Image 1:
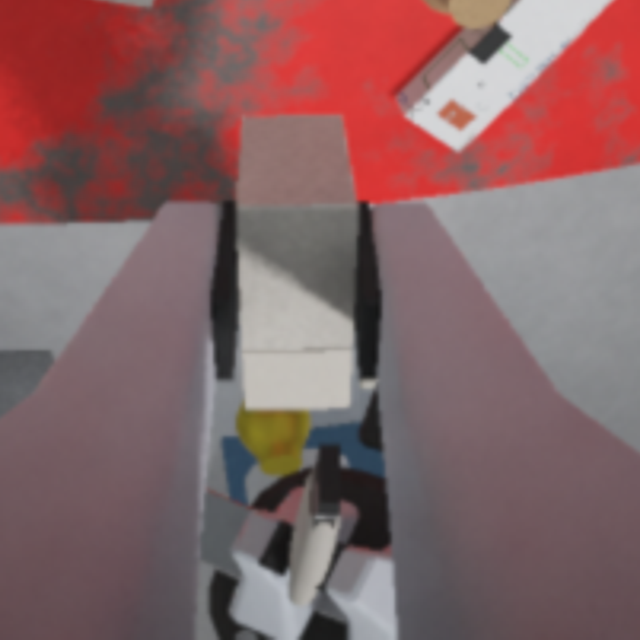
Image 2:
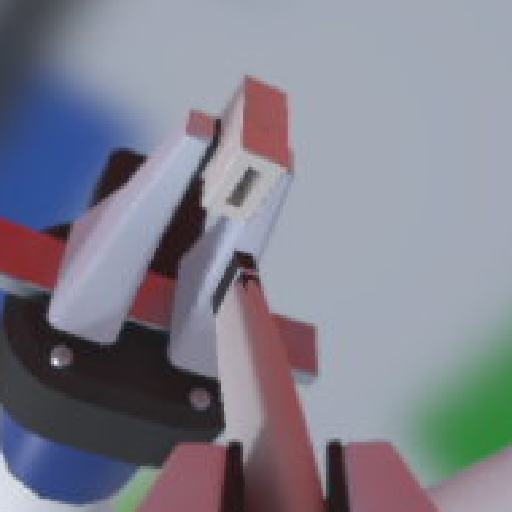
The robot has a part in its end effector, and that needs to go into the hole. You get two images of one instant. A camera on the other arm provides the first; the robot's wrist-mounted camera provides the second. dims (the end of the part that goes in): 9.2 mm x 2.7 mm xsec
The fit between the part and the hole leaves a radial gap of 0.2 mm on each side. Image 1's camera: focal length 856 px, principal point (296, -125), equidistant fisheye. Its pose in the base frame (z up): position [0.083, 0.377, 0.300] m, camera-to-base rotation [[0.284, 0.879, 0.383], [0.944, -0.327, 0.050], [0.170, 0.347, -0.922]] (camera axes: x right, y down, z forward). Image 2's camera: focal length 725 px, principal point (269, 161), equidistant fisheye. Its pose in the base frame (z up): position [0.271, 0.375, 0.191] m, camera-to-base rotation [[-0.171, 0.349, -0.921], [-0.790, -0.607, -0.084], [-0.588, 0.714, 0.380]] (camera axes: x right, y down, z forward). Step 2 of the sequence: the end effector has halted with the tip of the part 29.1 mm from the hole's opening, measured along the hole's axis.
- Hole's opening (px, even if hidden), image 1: (294, 355)
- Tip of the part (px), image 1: (330, 472)
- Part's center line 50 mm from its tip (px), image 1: (301, 579)
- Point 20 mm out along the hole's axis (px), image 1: (294, 474)
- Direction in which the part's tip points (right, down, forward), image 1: [0.07, -0.90, -0.44]
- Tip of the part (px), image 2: (231, 275)
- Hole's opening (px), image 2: (244, 188)
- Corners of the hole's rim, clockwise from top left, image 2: (248, 167), (264, 173), (239, 208), (224, 202)
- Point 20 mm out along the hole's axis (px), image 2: (240, 270)
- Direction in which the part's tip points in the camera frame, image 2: [-0.17, -0.45, 0.88]
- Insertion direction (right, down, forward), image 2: [0.01, -0.63, 0.78]
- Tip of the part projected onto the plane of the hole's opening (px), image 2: (239, 150)
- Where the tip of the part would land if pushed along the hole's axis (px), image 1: (336, 309)
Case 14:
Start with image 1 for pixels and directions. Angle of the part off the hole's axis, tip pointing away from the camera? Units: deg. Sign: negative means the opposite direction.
-14
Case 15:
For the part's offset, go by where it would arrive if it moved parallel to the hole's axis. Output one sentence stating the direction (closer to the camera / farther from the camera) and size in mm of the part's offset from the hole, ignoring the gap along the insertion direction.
The part is 7.6 mm farther from the camera.
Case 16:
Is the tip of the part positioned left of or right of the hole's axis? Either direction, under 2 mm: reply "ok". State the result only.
Right
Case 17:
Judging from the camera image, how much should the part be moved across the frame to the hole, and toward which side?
4.2 mm toward the left
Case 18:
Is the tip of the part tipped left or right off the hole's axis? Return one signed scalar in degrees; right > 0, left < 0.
4
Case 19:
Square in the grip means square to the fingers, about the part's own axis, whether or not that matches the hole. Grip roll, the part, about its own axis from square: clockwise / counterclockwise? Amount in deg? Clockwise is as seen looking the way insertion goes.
Clockwise, 26 degrees
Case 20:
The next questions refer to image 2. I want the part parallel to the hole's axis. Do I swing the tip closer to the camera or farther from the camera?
Closer
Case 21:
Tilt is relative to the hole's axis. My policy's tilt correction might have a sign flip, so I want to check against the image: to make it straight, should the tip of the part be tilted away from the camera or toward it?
The tip should be tilted toward the camera.
